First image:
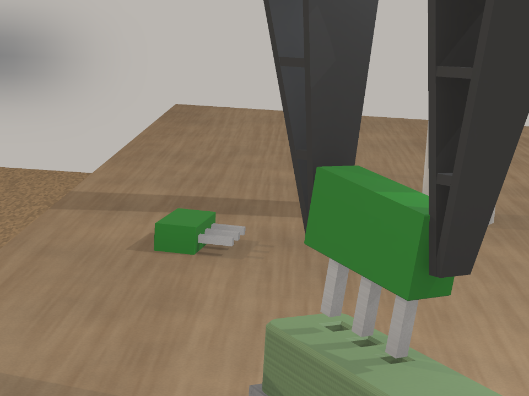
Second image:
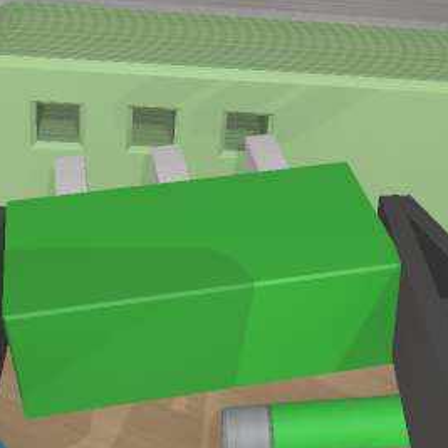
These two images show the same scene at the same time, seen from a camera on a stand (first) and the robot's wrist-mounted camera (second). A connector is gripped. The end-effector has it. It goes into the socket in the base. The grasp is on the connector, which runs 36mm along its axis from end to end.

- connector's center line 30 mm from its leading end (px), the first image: (384, 211)

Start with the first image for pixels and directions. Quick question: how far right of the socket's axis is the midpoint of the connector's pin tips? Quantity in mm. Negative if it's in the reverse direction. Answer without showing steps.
-0.8

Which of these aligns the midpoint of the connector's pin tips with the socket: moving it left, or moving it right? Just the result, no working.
right

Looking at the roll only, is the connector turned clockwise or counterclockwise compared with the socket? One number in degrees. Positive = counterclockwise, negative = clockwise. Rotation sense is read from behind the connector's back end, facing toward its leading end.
7
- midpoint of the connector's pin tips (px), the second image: (166, 157)

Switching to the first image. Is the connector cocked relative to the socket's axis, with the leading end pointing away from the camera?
yes

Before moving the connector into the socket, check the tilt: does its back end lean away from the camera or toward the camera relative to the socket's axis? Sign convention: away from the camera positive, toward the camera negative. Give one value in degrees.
-4
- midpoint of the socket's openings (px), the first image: (364, 341)
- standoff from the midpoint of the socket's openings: 2.8 mm
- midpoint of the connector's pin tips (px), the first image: (362, 333)
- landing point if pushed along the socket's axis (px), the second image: (166, 146)
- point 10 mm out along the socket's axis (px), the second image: (153, 173)
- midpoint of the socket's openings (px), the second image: (153, 131)

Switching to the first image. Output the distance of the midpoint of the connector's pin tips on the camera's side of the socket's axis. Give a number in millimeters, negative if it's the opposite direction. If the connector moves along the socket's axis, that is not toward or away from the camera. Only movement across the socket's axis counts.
2.7
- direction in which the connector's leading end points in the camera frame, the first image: [-0.15, 0.95, 0.26]
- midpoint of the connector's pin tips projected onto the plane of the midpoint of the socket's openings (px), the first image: (361, 344)

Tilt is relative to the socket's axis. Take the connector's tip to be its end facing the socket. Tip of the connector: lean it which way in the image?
Right

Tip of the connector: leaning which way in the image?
Left
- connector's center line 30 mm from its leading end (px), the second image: (203, 306)

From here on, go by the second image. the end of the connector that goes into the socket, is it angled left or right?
left

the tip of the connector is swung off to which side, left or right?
left
